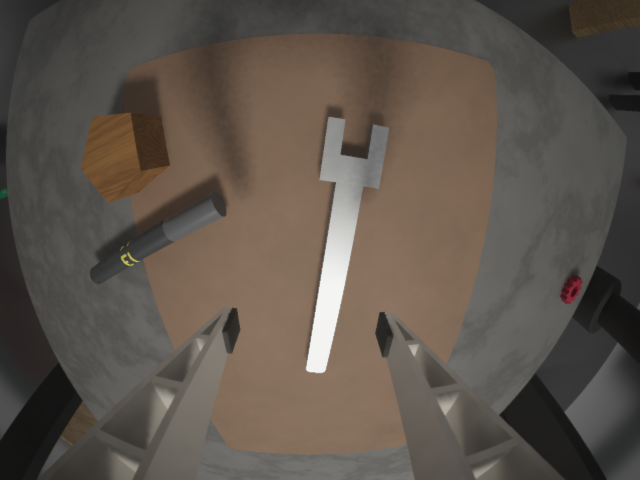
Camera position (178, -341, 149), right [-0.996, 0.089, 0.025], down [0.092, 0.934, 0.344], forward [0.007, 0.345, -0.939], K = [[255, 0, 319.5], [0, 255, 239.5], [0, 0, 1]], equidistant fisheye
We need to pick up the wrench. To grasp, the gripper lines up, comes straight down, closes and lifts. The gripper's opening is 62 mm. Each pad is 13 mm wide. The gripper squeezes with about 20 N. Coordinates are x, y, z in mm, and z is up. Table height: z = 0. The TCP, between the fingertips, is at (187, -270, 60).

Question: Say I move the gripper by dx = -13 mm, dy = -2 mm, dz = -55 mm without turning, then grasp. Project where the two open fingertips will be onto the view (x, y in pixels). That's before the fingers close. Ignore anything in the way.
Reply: (280, 262) and (378, 264)

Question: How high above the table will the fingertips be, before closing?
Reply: 6 mm

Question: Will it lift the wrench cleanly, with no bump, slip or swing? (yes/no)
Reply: yes
